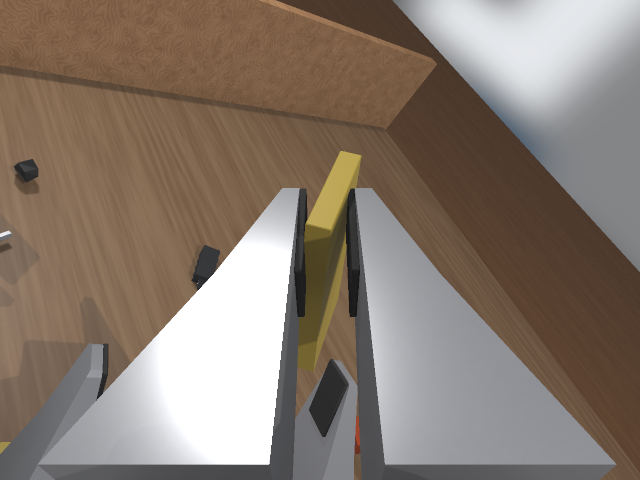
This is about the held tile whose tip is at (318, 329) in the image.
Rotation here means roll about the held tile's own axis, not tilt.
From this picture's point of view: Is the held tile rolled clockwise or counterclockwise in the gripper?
Clockwise
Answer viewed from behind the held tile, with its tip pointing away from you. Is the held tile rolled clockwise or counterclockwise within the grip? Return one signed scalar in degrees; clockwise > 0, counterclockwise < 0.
16
